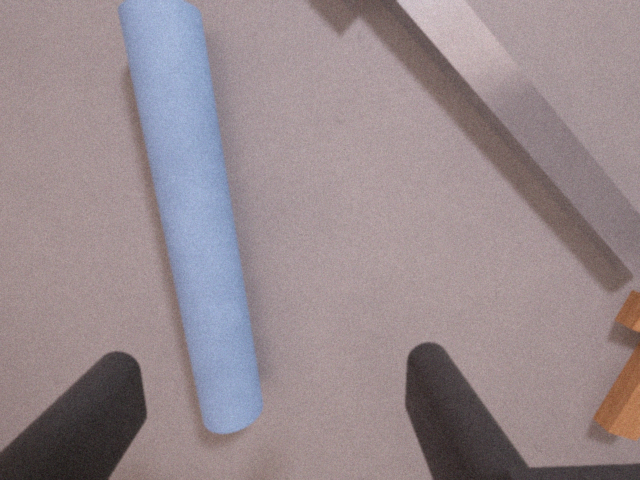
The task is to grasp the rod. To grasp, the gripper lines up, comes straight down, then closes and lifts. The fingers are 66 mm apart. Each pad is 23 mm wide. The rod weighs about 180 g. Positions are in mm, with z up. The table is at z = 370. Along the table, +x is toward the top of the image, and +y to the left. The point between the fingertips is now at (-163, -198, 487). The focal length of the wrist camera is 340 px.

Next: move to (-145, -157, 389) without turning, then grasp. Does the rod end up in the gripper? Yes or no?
Yes

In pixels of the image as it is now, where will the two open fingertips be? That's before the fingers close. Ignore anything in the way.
(150, 238) and (278, 235)

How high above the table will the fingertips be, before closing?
19 mm

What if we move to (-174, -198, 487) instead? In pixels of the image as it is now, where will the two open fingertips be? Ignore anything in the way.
(148, 427) and (401, 419)

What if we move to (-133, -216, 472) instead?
(221, 260) and (457, 255)

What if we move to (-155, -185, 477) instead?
(110, 342) and (350, 335)
